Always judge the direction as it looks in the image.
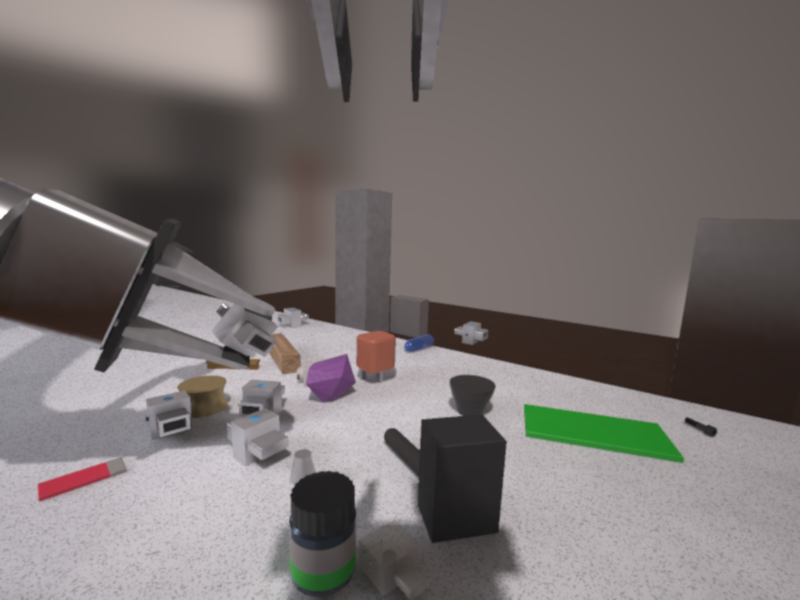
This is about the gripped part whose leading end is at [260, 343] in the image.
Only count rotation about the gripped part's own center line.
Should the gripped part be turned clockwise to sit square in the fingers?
no
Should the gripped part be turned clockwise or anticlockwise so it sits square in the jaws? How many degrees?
16° anticlockwise
